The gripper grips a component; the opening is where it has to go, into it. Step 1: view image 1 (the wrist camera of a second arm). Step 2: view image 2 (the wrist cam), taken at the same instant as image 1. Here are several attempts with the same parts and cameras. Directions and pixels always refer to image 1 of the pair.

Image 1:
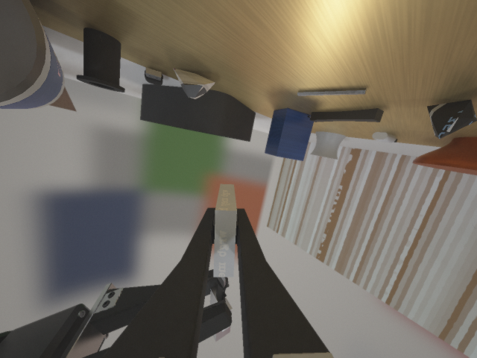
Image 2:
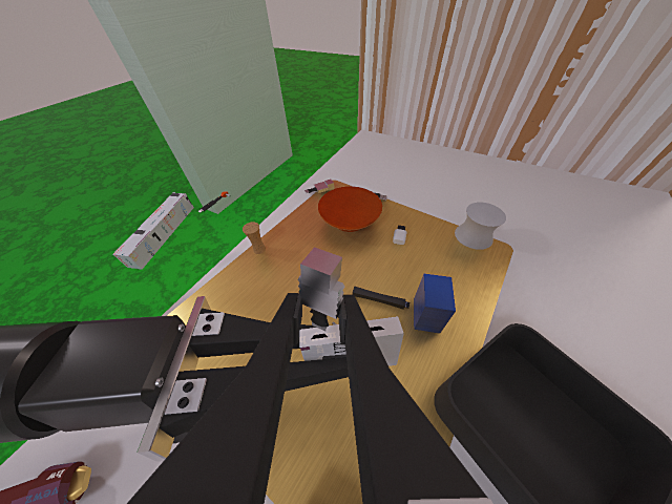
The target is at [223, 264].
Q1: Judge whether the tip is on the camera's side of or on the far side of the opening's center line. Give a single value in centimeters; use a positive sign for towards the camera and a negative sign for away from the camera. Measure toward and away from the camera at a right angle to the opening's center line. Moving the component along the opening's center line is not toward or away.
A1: -0.1
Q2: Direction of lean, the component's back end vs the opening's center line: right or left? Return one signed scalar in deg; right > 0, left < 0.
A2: -1
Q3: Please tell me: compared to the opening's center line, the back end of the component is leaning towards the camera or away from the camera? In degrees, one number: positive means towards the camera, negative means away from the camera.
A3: -7
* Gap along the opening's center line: 1.1 cm

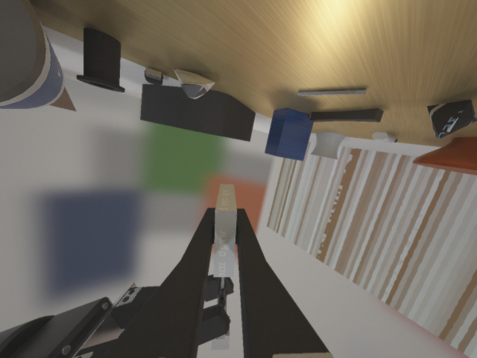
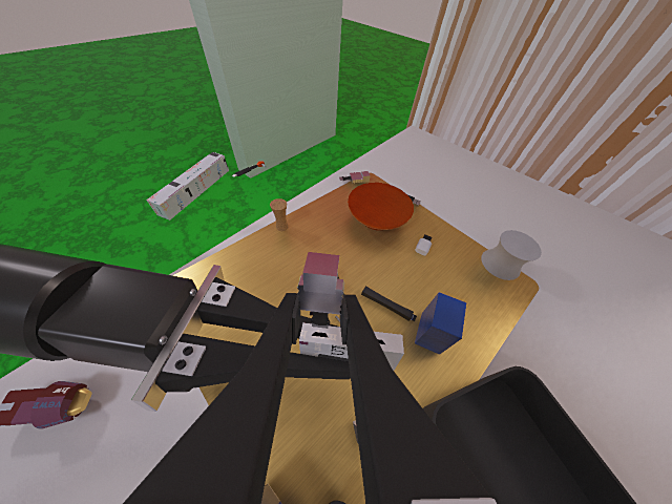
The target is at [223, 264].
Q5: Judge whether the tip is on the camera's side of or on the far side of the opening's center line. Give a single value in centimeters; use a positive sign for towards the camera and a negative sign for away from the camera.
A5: 0.0
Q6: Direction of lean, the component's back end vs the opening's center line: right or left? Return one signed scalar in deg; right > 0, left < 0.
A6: 0
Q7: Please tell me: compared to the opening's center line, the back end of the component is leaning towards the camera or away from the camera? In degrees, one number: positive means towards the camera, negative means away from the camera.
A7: 0
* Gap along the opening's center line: 1.0 cm

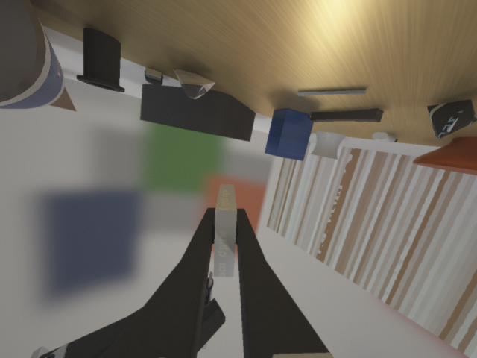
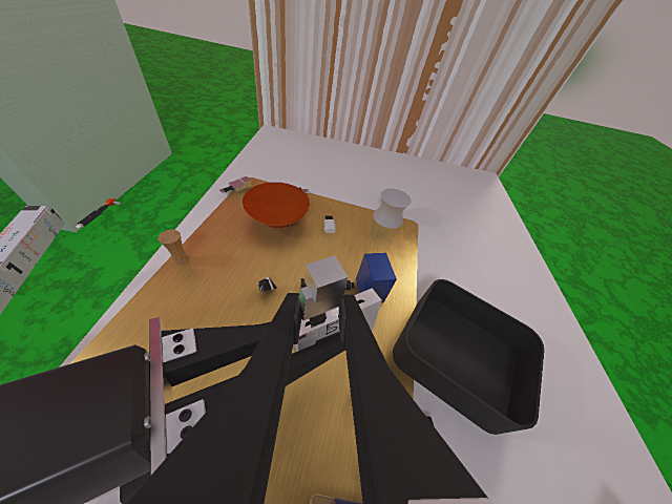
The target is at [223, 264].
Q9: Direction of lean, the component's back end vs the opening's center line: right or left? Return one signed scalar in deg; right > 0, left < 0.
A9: -9
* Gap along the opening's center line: 0.9 cm

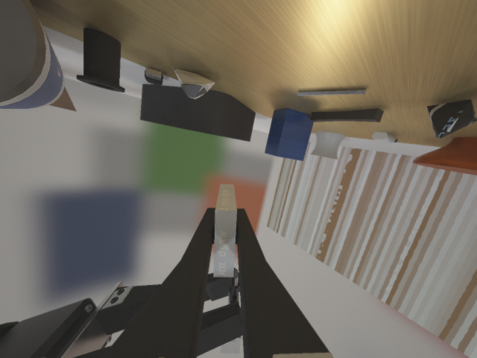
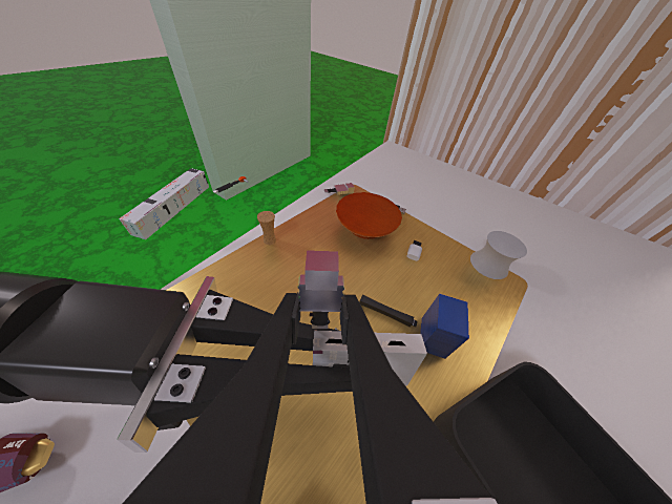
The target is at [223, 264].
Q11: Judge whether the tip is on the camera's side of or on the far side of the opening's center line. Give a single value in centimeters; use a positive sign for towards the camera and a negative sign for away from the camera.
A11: 0.9
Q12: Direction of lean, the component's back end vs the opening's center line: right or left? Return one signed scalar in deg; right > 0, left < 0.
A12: -2
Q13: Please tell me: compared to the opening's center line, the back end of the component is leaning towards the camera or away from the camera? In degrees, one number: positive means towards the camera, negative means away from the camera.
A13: 1
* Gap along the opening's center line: 0.0 cm

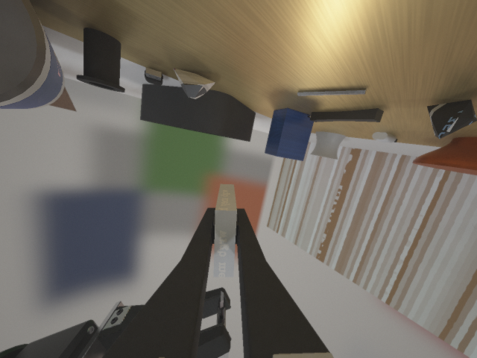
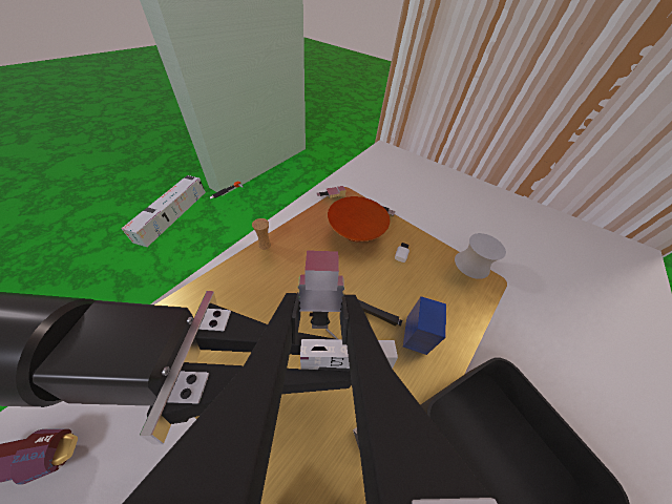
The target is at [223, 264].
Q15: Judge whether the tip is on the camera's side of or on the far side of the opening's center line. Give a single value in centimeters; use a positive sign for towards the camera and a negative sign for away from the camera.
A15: 0.0
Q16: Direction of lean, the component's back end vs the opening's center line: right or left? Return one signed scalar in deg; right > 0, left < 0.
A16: 0
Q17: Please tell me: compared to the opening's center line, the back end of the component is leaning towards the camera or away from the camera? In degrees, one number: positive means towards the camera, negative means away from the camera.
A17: 0
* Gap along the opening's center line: 2.6 cm

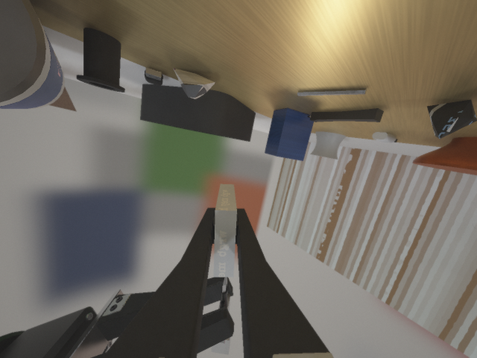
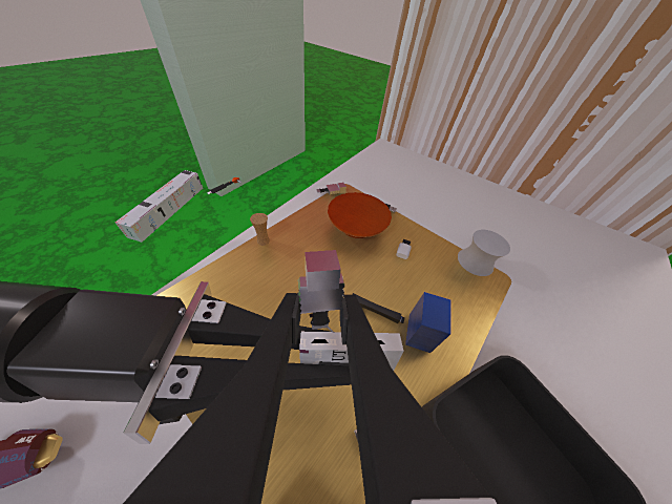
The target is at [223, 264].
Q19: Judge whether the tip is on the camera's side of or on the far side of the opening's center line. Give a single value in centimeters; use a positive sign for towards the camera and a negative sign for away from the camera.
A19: 0.0
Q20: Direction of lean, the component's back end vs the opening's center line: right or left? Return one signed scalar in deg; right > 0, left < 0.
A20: -1
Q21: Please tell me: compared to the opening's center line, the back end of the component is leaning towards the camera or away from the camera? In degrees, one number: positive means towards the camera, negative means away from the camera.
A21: 0
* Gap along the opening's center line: 1.3 cm
